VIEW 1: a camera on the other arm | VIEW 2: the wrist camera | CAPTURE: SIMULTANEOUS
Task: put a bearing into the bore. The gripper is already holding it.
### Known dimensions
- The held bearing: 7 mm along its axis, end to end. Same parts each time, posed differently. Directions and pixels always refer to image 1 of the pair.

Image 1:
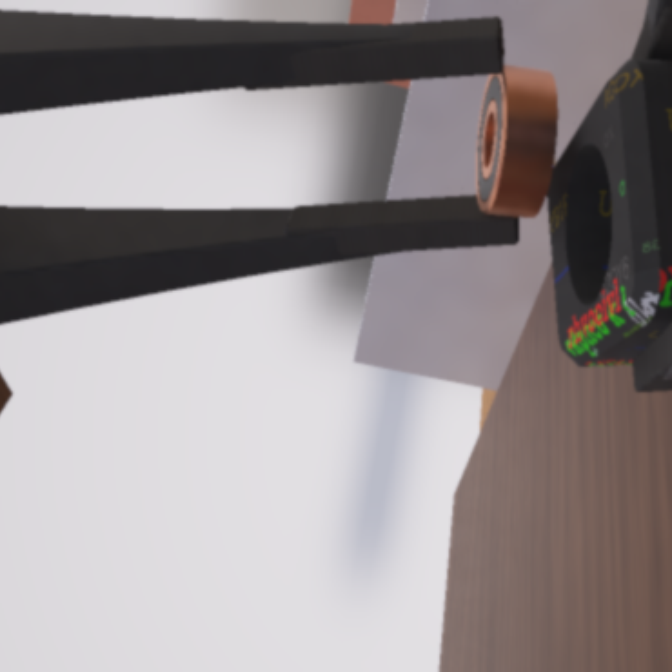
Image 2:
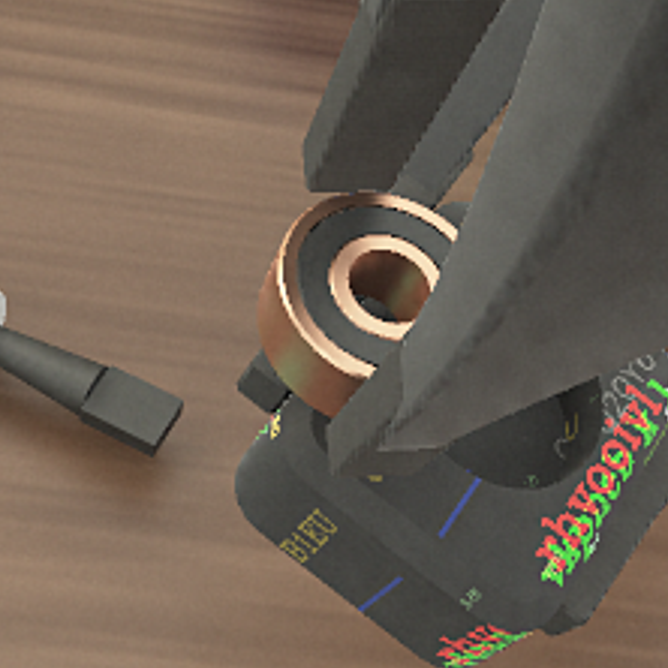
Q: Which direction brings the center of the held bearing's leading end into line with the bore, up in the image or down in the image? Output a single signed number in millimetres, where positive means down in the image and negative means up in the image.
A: +10.9

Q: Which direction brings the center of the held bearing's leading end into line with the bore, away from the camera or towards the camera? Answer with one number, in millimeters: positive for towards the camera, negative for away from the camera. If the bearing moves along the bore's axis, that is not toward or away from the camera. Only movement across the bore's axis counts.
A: +13.2

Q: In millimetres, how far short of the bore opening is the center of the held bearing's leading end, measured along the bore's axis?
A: 3.7 mm

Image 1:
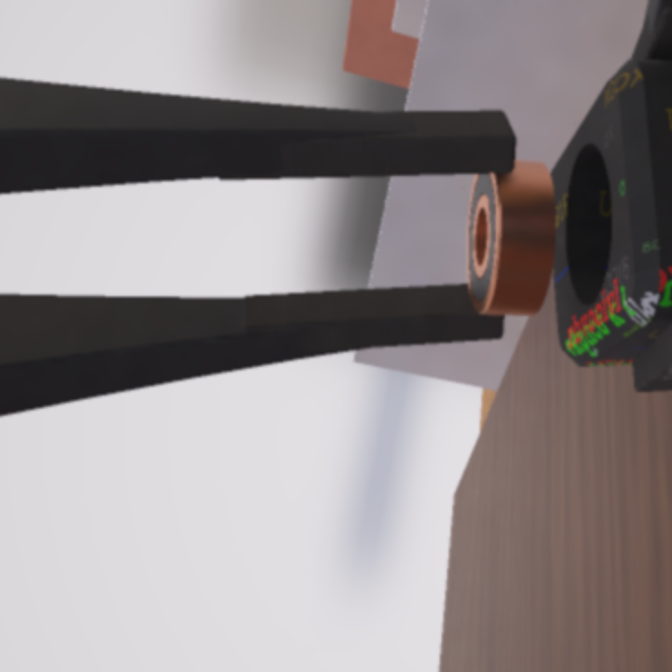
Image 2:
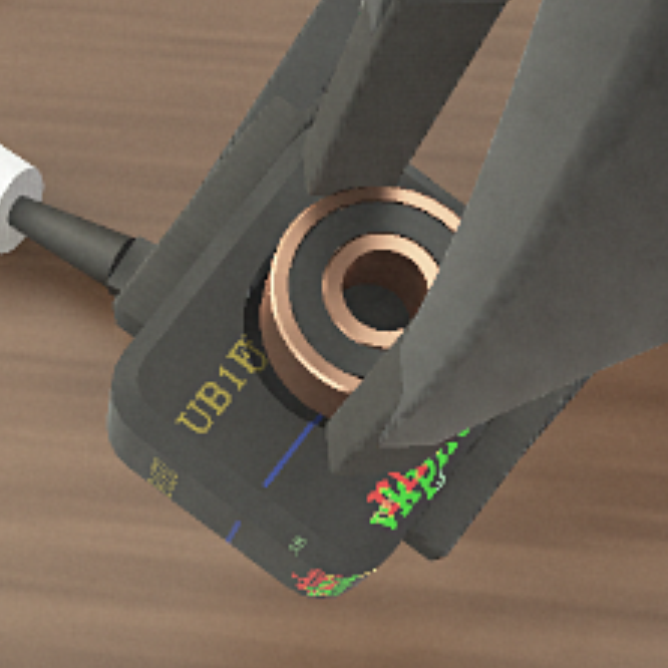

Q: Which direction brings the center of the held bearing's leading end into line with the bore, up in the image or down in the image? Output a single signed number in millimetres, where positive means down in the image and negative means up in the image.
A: -1.9

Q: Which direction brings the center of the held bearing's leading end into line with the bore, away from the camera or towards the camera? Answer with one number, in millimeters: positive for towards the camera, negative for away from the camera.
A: +1.0

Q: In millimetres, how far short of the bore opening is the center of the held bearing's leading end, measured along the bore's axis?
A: 7.3 mm
